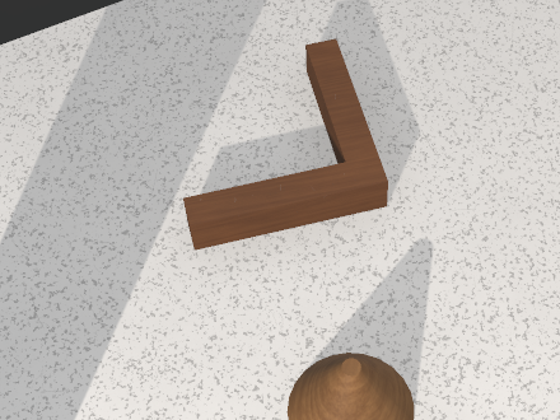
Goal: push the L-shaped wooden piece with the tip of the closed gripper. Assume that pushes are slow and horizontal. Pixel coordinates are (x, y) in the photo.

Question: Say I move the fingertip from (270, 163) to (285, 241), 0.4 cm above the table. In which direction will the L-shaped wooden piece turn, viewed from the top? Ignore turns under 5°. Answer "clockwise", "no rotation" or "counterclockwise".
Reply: counterclockwise
